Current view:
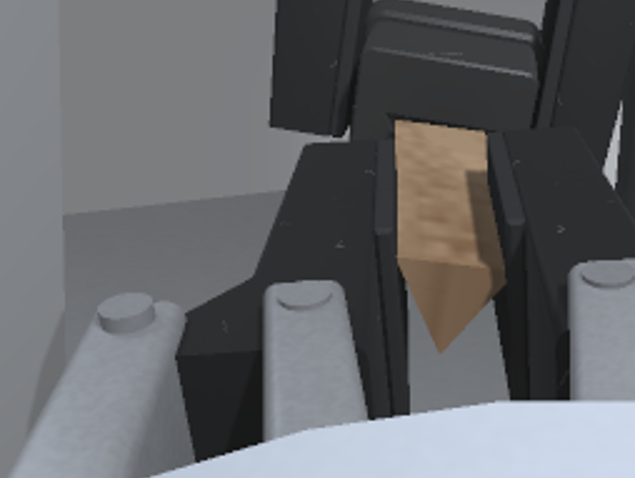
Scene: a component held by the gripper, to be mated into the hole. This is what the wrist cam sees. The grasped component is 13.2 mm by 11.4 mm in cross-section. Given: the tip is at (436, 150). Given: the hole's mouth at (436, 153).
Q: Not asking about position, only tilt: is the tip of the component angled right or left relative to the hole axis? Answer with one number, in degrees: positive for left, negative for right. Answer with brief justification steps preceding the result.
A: Tip at (436, 150)
30 mm back along its center line: (444, 236)
If it were straight, that would be at (424, 237)
The difference has a component of 20.3 px right
At about 8.21 px/mm, that's 20.3 / 8.21 = 2.5 mm
Its back end leans asin(2.5 / 30) = 5° that way, so its tip points left
Answer: 5
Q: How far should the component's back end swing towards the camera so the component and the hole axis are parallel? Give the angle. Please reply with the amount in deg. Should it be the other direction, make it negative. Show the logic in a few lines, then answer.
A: If it were straight, the component would be seen about 21° from end-on
It's seen about 20° from end-on
Its back end leans 21 - 20 = 1° towards the camera, so its tip points away from the camera
Answer: -1
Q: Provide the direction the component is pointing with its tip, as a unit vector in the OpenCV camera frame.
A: [-0.06, -0.43, 0.90]
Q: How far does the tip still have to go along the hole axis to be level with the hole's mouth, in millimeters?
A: 1.0 mm
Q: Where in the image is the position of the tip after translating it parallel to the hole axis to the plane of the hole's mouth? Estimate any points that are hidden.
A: (436, 148)
